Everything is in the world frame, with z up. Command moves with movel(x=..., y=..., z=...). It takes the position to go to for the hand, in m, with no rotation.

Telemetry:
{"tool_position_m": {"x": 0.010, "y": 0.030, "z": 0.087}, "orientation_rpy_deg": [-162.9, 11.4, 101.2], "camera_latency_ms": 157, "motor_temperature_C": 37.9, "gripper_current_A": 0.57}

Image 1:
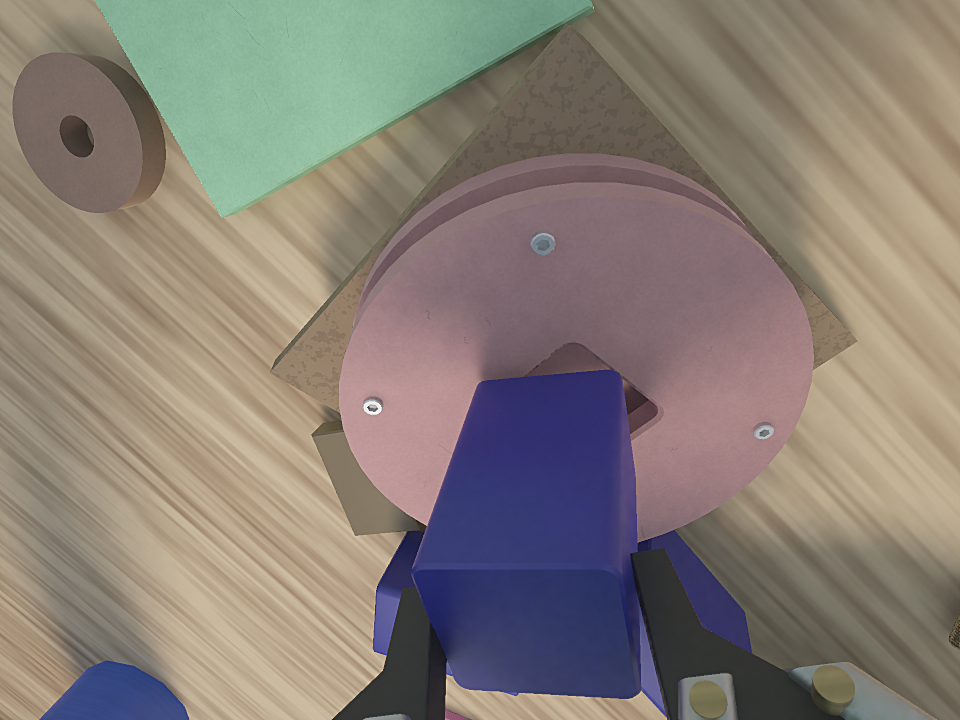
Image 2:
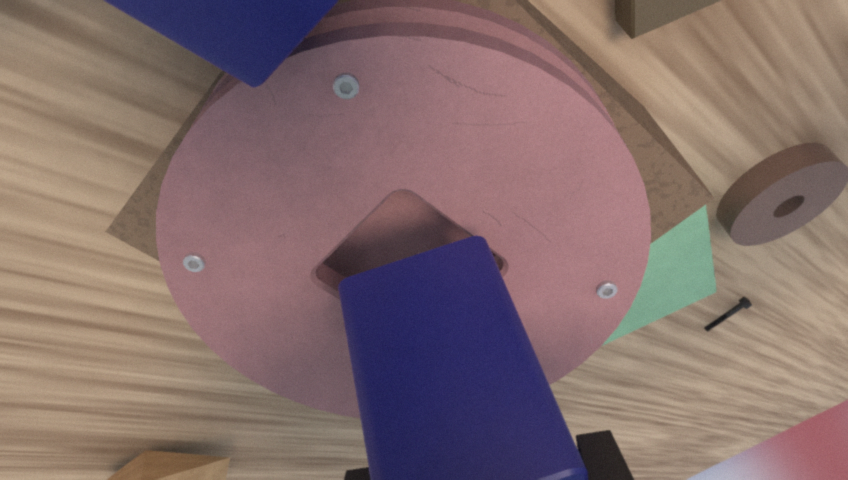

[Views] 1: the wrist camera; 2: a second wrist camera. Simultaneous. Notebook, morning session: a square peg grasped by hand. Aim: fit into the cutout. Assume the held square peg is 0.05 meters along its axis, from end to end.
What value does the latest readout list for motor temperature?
37.9 C

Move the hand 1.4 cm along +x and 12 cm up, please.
movel(x=0.024, y=0.030, z=0.207)
